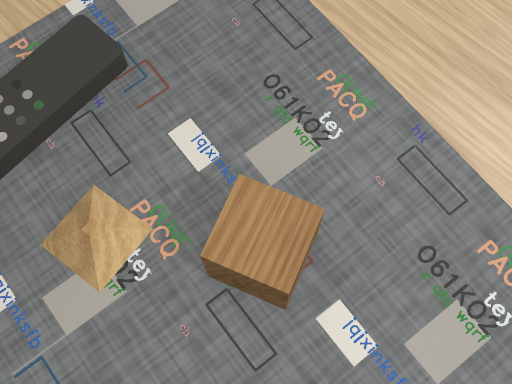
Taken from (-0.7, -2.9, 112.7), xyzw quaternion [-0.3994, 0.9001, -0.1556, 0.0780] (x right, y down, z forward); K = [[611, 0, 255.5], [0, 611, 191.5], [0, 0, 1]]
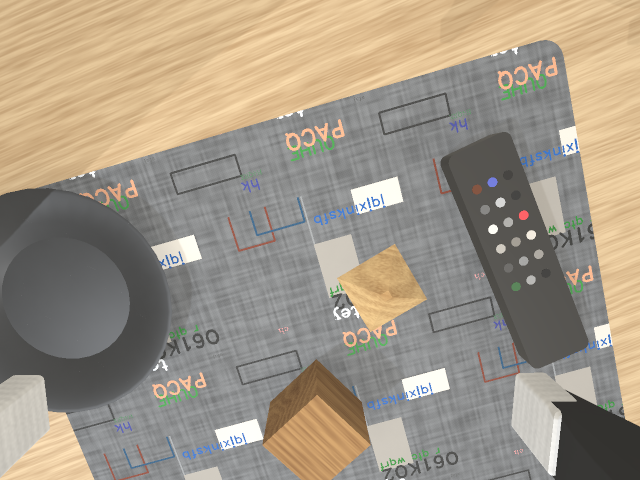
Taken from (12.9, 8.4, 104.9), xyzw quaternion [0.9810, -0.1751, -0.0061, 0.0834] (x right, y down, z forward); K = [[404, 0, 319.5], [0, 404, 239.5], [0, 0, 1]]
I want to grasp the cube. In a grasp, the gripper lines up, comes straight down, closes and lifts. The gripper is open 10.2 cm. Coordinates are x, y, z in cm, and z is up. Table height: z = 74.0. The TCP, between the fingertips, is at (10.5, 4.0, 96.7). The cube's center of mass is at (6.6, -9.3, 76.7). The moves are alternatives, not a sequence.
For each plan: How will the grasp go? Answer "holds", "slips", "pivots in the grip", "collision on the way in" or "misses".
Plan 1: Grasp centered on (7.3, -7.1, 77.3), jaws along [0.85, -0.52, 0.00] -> slips
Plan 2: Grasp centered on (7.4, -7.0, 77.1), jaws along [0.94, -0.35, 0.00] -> slips
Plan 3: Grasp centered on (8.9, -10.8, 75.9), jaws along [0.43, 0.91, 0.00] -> slips
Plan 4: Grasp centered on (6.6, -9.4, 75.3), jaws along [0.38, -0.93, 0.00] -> holds
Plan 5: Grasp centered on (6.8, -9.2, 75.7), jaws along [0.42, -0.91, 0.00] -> holds
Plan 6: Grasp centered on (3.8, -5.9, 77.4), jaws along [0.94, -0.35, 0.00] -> collision on the way in
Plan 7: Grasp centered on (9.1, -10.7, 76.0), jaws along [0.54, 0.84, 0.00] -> slips
